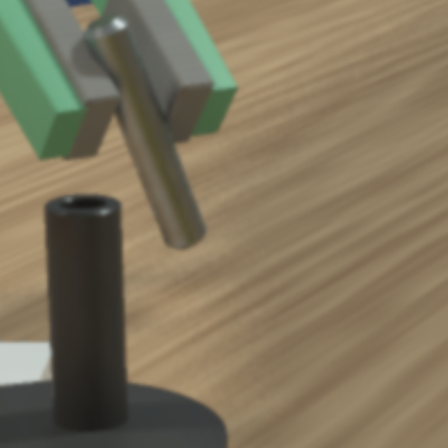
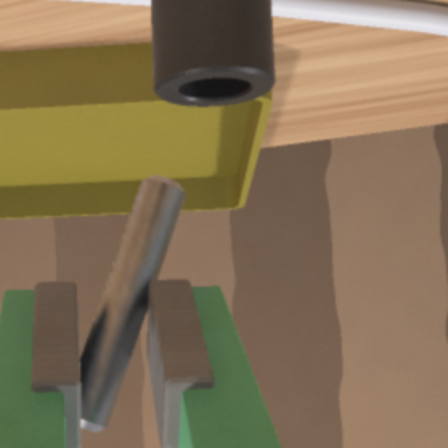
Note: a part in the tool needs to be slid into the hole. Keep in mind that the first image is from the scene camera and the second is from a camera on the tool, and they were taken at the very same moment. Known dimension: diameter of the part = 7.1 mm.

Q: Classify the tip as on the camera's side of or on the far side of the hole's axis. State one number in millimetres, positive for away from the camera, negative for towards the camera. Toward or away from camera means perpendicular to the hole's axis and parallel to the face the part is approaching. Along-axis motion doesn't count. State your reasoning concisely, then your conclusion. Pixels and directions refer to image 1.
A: Image 1: tip at (188, 242), hole at (82, 203)
Image 2: tip at (165, 181), hole at (214, 90)
Let g be the gap along the axis, d the offset away from image 1's camera, and s the offset to the right in image 1
s ≈ 17.2 mm
In image 1 it looks -6.7 mm out along the axis: 0.97 g + 0.26 d - 0.01 s = -6.7
In image 2 it looks -7.7 mm across the axis (right is positive): 0.63 d + 0.77 s = -7.7
Solving: g = 2.2 mm, d = -33.2 mm
=> -33.2
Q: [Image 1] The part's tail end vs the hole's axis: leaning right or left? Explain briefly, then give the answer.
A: Tip at (188, 242)
30 mm back along its center line: (122, 73)
If it were straight, that would be at (184, 54)
The difference has a component of 62.5 px left
At about 6.59 px/mm, that's 62.5 / 6.59 = 9.5 mm
Its tail end leans asin(9.5 / 30) = 18° that way, so its tip points right
=> left
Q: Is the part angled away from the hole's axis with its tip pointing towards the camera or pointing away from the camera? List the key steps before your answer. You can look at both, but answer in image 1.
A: If it were straight, the part would be seen about 74° from end-on
It's seen about 66° from end-on
Its tail end leans 74 - 66 = 8° towards the camera, so its tip points away from the camera
=> away
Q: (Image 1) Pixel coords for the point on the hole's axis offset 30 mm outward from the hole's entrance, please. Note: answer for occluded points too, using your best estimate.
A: (75, 31)
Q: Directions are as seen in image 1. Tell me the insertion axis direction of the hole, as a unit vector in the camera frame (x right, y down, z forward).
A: [0.00, 0.95, 0.31]
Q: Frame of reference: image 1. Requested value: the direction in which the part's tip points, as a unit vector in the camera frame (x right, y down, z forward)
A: [0.29, 0.84, 0.46]
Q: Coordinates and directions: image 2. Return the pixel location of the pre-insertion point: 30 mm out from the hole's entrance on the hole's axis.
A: (224, 359)
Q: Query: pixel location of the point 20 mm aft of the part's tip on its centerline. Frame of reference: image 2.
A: (123, 306)
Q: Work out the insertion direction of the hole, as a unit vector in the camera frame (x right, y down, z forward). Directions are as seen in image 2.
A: [-0.02, -0.99, 0.12]
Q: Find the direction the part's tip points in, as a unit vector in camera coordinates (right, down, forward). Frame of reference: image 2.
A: [0.33, -0.93, 0.15]
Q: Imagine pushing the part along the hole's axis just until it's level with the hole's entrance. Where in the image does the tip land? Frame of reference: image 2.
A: (165, 167)
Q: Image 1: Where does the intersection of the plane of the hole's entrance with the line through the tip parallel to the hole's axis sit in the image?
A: (188, 255)
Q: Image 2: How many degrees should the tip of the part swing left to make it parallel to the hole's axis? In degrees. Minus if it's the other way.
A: 20
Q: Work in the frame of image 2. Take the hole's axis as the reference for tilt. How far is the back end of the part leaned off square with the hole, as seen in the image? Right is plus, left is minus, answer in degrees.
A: -20°
